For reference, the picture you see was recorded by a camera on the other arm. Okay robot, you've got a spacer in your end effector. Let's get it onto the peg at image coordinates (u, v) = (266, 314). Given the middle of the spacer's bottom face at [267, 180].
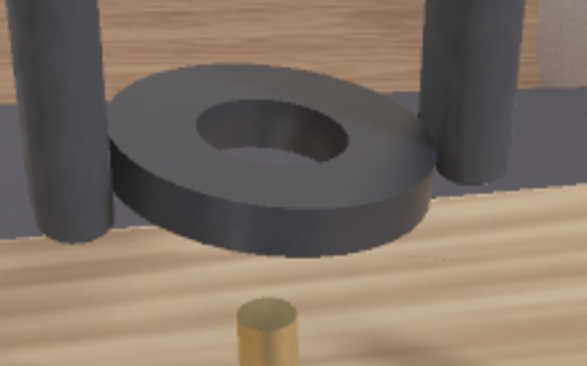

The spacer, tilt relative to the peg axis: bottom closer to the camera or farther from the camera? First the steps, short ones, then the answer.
Bottom at [267, 180]
10 mm back along its center line: [276, 95]
If it were straight, that would be at [264, 97]
The difference has a component of 2.5 px farther from the camera
At about 4.31 px/mm, that's 2.5 / 4.31 = 0.6 mm
Its top leans asin(0.6 / 10) = 3° that way, so its bottom points closer to the camera
So: closer
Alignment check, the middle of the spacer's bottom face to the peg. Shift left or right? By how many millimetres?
left, 0.6 mm
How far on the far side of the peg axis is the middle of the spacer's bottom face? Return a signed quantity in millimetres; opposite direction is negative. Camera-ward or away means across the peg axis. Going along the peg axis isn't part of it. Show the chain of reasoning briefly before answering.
Bottom at [267, 180], peg at [266, 314]
Gap along the axis ≈ 5.5 mm
Pushed straight on, it lands at [269, 224]
Its miss has a component of 89.6 px farther from the camera
Scale that way ≈ 4.79 px/mm
Offset = 89.6 / 4.79 = 18.7 mm
So: +18.7
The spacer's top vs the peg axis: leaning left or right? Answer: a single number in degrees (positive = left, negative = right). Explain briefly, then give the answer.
Bottom at [267, 180]
10 mm back along its center line: [276, 95]
If it were straight, that would be at [264, 97]
The difference has a component of 12.6 px right
At about 9.2 px/mm, that's 12.6 / 9.2 = 1.4 mm
Its top leans asin(1.4 / 10) = 8° that way, so its bottom points left
So: -8
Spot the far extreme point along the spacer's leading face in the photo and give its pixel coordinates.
[263, 111]
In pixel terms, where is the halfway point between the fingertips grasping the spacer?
[269, 177]
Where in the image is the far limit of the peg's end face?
[266, 297]
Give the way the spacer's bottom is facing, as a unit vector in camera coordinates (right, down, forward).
[-0.11, 0.76, 0.64]
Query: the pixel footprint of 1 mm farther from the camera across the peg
5.1
